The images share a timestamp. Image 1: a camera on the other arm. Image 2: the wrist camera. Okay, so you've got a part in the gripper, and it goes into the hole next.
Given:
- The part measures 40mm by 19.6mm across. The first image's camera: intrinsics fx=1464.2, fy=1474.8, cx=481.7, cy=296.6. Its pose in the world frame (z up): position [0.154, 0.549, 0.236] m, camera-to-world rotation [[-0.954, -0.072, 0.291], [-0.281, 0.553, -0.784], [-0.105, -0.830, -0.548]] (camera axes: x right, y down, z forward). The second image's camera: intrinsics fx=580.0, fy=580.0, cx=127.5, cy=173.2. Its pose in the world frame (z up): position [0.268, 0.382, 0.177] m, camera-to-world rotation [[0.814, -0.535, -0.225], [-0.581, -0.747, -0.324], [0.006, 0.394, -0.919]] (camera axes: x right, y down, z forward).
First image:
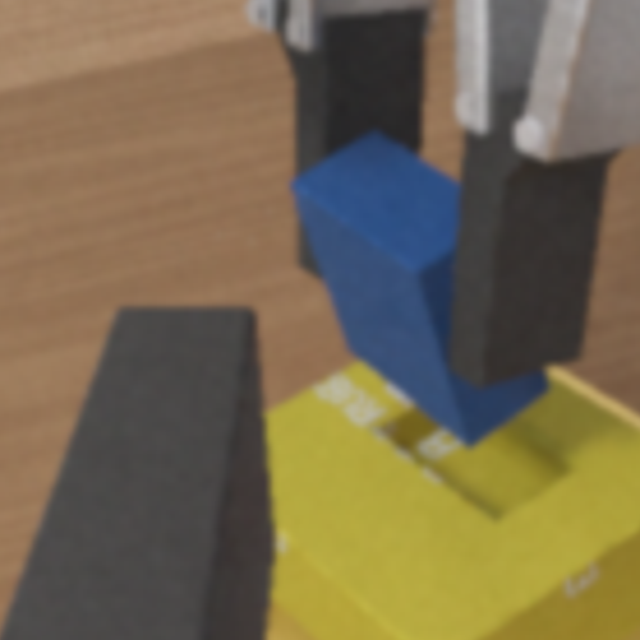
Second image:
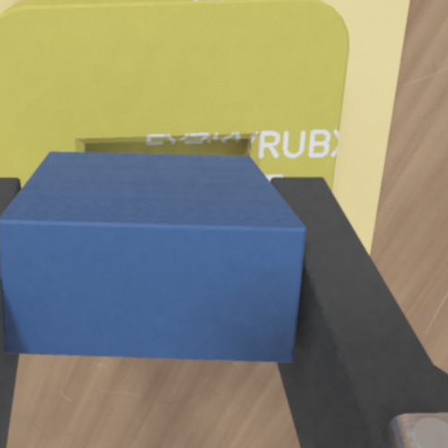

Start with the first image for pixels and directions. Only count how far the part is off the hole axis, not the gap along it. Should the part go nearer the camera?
No
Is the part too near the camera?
Yes
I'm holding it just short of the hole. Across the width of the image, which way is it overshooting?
To the left.
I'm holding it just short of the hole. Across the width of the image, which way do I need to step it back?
To the right.
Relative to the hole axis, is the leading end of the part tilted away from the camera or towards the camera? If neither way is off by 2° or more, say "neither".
Away
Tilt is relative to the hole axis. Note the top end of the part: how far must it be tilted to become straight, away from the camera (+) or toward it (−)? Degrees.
6°
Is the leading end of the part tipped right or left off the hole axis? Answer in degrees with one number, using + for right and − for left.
6
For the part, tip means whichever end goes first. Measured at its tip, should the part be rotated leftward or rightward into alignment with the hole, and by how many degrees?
Leftward, 6°
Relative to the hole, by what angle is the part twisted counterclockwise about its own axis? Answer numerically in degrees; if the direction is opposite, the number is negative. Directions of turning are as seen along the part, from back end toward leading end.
-3
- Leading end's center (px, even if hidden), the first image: (446, 371)
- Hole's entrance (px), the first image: (471, 441)
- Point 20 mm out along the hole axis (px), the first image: (460, 363)
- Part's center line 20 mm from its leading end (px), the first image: (423, 293)
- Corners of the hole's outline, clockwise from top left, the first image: (373, 422), (448, 378), (575, 461), (497, 512)
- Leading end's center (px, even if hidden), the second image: (148, 200)
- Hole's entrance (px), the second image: (168, 182)
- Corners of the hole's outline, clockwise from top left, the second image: (83, 146), (253, 141), (248, 217), (88, 221)
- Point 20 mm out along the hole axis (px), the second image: (174, 220)
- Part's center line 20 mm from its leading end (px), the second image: (148, 234)
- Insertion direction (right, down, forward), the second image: [-0.01, -0.39, 0.92]
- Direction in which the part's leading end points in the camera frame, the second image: [0.03, -0.25, 0.97]
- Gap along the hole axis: 25.0 mm
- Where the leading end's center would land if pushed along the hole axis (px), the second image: (144, 155)
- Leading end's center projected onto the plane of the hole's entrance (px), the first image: (461, 471)
